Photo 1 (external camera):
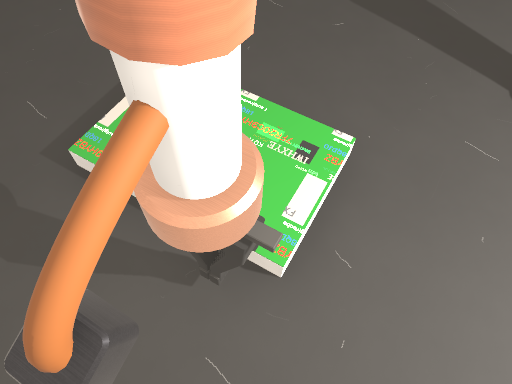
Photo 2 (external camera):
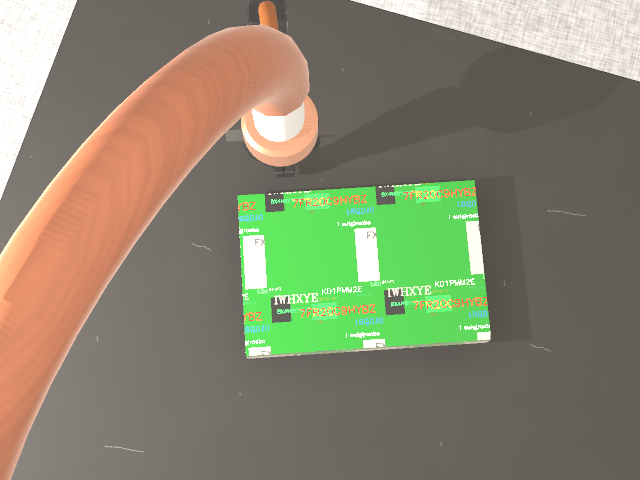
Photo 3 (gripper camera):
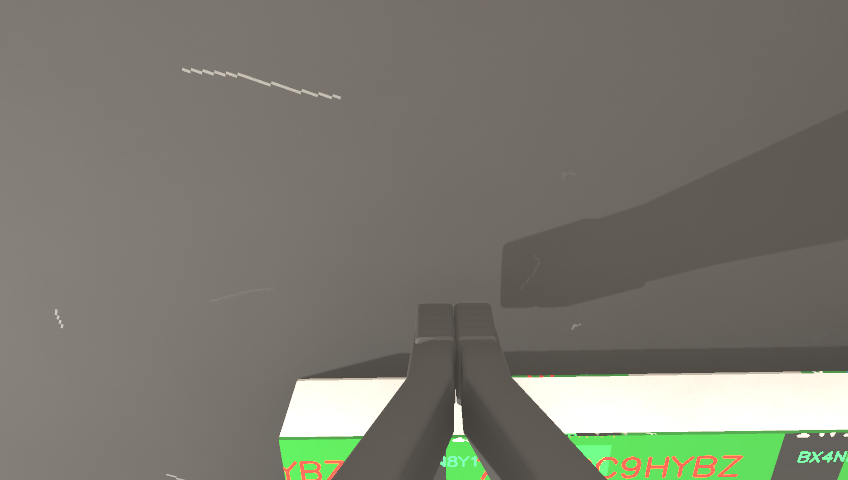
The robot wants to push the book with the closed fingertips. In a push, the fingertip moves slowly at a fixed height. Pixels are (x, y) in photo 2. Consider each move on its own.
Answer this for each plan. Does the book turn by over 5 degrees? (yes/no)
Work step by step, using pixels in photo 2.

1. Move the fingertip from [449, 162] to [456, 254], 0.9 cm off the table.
Center of mass: [361, 268]
Looking along the push, its line passes 8.7 cm left of the center of mass.
Pushing on the left turns it clockwise.
Answer: yes

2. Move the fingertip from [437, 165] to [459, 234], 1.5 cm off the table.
Center of mass: [361, 268]
Looking along the push, its line passes 9.5 cm left of the center of mass.
Pushing on the left turns it clockwise.
Answer: yes

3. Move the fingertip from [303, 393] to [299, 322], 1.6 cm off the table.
Center of mass: [361, 268]
Looking along the push, its line passes 6.0 cm left of the center of mass.
Pushing on the left turns it clockwise.
Answer: yes

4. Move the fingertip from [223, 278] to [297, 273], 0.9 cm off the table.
Center of mass: [361, 268]
The line of the push goes through the center of mass.
That leaves almost no lever to turn it.
Answer: no

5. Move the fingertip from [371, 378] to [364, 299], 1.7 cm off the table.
Center of mass: [361, 268]
The line of the push goes through the center of mass.
That leaves almost no lever to turn it.
Answer: no
